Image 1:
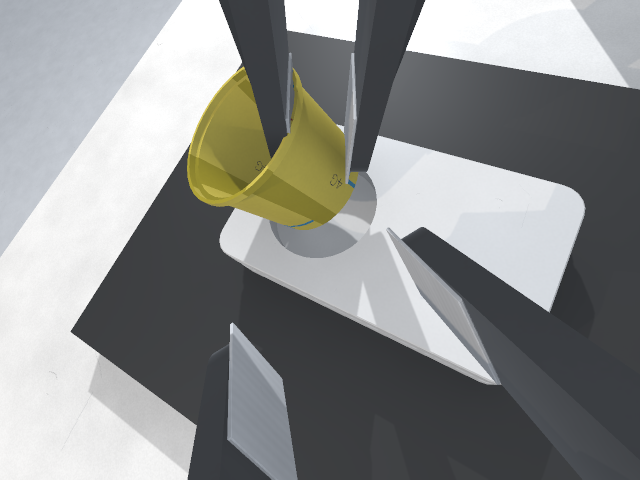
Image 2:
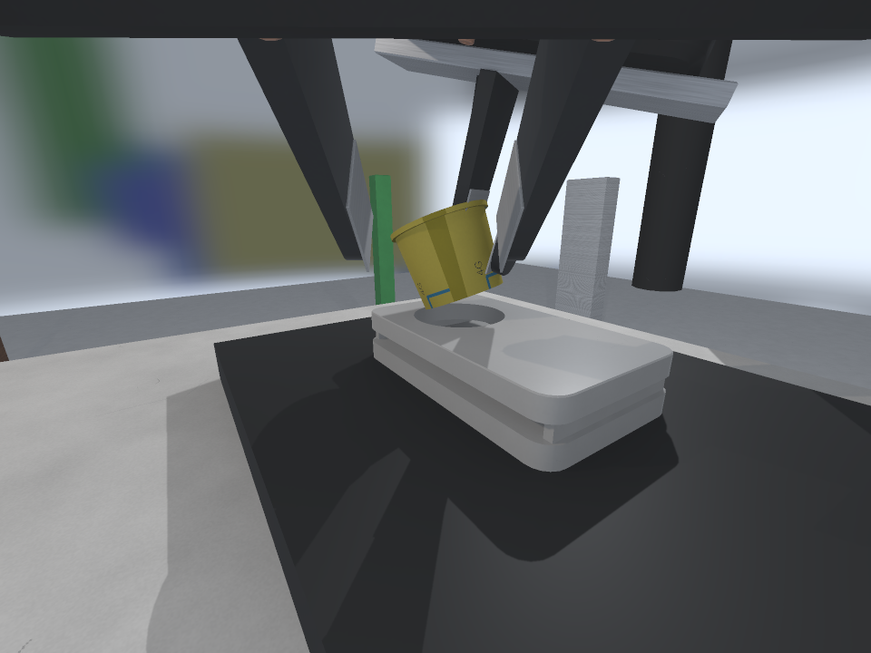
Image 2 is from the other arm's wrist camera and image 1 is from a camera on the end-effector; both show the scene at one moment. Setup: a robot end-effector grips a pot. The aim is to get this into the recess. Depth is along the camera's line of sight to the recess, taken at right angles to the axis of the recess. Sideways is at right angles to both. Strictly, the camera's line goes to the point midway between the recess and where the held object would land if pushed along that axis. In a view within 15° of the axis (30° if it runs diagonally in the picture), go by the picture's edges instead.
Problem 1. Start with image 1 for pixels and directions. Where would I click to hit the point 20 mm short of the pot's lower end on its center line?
[272, 152]
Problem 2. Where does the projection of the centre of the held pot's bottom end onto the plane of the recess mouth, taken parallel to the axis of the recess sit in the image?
[319, 189]
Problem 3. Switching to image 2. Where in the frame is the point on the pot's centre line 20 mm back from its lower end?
[448, 251]
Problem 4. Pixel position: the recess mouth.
[459, 314]
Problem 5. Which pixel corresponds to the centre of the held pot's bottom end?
[464, 295]
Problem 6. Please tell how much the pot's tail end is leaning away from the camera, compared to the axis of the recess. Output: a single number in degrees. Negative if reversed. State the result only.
+9
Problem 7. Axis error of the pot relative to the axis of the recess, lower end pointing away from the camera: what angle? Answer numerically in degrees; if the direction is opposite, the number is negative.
-9
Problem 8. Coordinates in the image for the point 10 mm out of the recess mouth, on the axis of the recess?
[459, 290]
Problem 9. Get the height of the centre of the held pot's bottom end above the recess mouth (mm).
6.6
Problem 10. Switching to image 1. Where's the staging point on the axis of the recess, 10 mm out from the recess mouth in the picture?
[312, 191]
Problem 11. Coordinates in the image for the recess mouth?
[320, 205]
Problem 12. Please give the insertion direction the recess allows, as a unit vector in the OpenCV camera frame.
[0.26, 0.35, 0.90]
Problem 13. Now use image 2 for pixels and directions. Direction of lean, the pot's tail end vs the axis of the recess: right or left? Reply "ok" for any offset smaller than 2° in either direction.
Left
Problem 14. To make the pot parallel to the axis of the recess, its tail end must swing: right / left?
Right
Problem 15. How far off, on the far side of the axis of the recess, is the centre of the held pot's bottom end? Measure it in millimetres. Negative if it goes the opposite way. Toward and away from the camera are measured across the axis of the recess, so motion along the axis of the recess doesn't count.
+5.7
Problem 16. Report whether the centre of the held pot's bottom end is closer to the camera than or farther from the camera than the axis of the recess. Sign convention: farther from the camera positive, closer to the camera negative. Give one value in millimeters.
+5.7
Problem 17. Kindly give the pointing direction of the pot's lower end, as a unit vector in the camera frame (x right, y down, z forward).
[0.33, 0.94, 0.11]
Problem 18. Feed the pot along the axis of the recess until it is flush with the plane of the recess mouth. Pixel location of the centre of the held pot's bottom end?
[463, 310]
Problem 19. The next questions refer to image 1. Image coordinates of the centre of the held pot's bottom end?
[314, 180]
